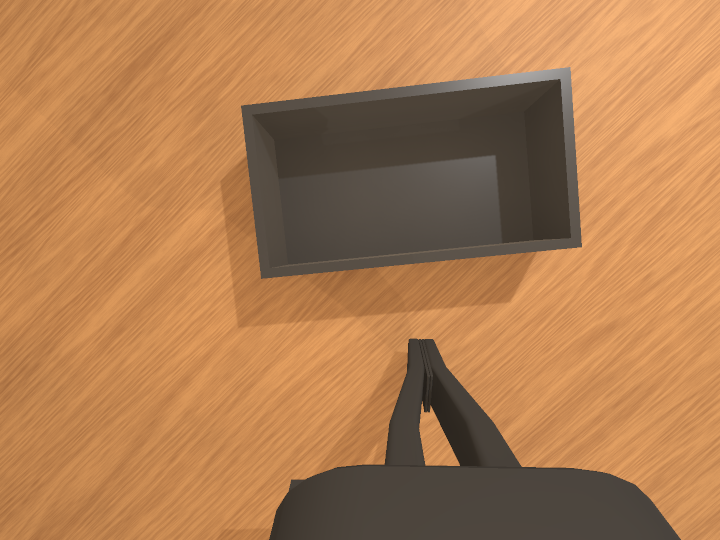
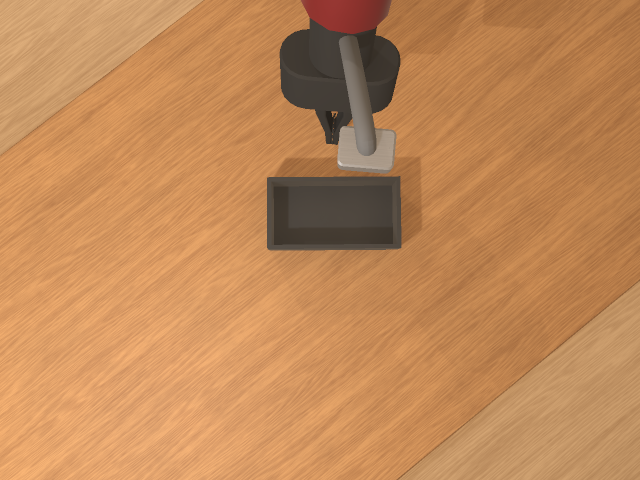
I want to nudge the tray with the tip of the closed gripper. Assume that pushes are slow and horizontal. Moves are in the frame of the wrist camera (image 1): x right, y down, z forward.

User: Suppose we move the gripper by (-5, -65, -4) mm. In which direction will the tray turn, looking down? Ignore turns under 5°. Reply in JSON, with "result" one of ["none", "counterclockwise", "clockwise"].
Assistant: {"result": "none"}
